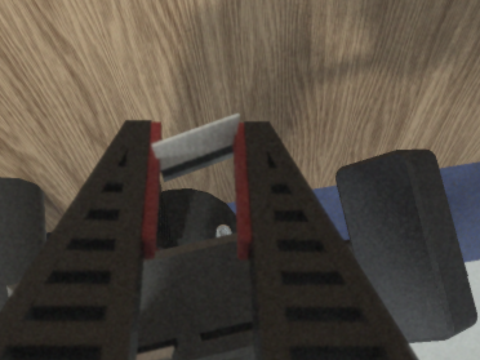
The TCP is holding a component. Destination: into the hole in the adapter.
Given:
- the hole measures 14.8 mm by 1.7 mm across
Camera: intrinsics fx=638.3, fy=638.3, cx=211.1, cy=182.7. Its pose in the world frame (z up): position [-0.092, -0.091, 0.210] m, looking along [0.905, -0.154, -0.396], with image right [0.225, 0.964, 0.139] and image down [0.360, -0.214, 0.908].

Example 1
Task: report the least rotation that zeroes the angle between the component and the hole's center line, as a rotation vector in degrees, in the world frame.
[0, 2, 0]
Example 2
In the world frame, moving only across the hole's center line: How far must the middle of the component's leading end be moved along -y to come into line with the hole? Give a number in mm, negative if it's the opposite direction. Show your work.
Move right ≈ 7.8 mm, along [0.25, 0.96, 0.13]
Move toward the bottom of the picture ≈ 30.5 mm, along [0.22, -0.19, 0.96]
y: 7.8 × 0.96 + 30.5 × -0.19 = 1.7 mm
So: -1.7
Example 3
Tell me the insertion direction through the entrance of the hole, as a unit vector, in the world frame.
[0.94, -0.21, -0.25]
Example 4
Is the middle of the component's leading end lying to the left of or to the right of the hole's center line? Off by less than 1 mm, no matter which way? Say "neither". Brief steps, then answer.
Tip at [197, 168], hole at [237, 328]
Gap along the axis ≈ 6.3 mm
Pushed straight in, it lands at [197, 173]
Its miss has a component of 39.6 px left
Scale that way ≈ 5.07 px/mm
Offset = 39.6 / 5.07 = 7.8 mm
So: Left
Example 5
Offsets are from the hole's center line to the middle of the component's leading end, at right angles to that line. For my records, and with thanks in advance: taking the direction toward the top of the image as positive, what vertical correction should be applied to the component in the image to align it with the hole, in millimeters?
-30.5 mm
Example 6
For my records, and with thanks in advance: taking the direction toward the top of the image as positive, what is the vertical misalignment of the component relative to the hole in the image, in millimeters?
+30.5 mm
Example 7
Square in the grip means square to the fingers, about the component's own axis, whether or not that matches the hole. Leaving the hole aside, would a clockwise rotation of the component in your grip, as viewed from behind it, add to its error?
No
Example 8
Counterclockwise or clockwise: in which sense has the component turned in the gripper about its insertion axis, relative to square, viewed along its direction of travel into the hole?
Counterclockwise
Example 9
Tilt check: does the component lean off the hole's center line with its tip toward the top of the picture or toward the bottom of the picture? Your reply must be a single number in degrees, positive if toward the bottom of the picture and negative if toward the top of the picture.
2
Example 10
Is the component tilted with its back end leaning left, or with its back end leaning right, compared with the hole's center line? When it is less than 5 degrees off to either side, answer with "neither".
neither
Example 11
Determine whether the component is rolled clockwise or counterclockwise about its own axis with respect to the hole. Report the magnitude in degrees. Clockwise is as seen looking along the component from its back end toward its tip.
Counterclockwise, 7 degrees
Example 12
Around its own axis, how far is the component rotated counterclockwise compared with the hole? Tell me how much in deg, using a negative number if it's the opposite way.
7
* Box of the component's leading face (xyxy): [162, 153, 232, 182]
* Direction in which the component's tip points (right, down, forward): [-0.01, 0.19, 0.98]
